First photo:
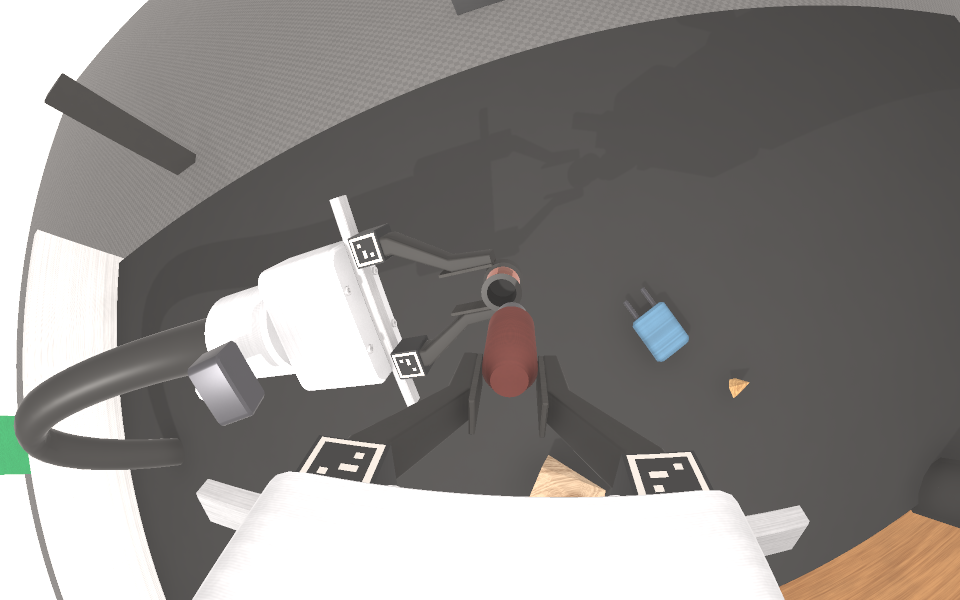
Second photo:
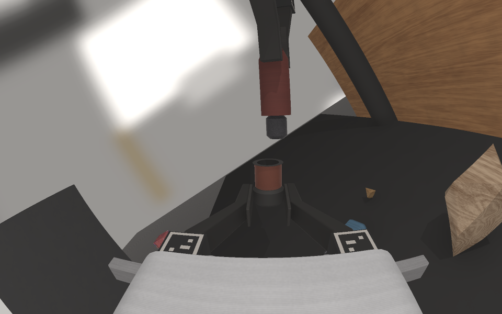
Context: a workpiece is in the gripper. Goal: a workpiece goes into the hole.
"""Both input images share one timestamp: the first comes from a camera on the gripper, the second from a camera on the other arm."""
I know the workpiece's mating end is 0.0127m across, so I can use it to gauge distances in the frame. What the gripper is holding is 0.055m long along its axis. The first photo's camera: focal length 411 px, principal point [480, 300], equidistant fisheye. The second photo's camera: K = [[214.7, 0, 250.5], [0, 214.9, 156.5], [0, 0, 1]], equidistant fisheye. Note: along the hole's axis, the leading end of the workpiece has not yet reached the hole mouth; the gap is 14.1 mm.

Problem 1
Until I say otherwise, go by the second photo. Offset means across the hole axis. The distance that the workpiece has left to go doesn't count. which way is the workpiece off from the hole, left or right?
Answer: right
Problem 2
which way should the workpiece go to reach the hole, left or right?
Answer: left
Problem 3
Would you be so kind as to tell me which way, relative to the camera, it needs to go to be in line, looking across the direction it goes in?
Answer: Toward the camera
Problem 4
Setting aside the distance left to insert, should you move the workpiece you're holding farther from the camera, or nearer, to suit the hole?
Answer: Nearer
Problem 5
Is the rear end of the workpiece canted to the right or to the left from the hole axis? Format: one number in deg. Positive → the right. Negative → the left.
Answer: -0.7
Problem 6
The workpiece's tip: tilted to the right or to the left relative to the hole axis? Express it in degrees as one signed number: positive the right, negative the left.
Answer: 0.7
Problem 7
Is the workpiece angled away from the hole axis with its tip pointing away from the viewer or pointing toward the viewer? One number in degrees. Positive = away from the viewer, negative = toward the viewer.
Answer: -0.8
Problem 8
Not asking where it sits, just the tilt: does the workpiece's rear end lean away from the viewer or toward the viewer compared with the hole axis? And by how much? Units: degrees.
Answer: Away, 0.8°
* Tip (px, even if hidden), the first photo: [511, 314]
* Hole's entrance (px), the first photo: [501, 293]
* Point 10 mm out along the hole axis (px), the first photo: [500, 300]
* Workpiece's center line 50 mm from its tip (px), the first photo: [509, 373]
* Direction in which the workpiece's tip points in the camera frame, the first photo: [0.09, -0.33, 0.94]
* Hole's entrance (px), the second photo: [268, 162]
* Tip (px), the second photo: [276, 138]
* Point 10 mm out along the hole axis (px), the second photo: [267, 146]
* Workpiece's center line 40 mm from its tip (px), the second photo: [274, 72]
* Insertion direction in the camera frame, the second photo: [0.04, 0.97, 0.23]
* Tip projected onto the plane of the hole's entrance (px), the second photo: [277, 160]
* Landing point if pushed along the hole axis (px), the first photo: [512, 303]
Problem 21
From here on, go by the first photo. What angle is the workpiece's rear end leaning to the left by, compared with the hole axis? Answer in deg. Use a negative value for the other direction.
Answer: -0.6
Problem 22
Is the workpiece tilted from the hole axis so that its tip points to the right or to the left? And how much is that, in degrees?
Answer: Left, 0.6°
